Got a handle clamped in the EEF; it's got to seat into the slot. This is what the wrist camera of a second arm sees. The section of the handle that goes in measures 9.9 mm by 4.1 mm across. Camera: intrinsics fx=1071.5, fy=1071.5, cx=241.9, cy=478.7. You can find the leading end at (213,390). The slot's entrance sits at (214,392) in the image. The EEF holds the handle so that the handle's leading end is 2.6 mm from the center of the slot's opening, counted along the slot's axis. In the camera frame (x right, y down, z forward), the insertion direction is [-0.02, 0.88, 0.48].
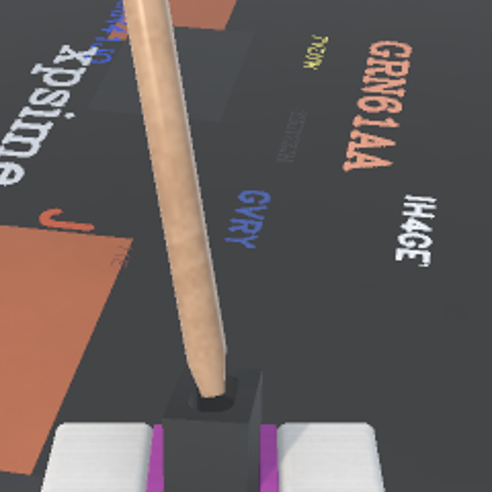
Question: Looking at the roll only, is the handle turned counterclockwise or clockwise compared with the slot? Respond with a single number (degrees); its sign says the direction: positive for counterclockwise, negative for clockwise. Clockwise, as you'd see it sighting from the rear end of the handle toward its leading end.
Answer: 7
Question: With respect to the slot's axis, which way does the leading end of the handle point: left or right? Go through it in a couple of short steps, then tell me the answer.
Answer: Leading end at (213,390)
30 mm back along its center line: (163,104)
If it were straight, that would be at (214,104)
The difference has a component of 52.1 px left
At about 10.15 px/mm, that's 52.1 / 10.15 = 5.1 mm
Its rear end leans asin(5.1 / 30) = 10° that way, so its leading end points right
=> Right
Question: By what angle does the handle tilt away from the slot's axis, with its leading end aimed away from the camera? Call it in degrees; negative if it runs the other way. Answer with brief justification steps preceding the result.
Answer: If it were straight, the handle would be seen about 66° from end-on
It's seen about 78° from end-on
Its rear end leans 78 - 66 = 12° away from the camera, so its leading end points toward the camera
=> -12
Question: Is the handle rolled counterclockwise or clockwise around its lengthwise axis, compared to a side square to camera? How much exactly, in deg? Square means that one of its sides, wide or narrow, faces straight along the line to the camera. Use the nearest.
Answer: 4 deg clockwise
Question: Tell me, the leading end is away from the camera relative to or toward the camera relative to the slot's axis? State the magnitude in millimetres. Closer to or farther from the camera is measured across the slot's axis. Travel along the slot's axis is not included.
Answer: 5.4 mm toward
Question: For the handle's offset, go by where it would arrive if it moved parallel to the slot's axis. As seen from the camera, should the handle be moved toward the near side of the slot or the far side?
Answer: far
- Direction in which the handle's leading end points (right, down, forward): [0.16, 0.94, 0.29]
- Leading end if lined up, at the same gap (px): (214,371)
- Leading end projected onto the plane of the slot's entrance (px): (213,412)
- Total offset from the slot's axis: 5.4 mm
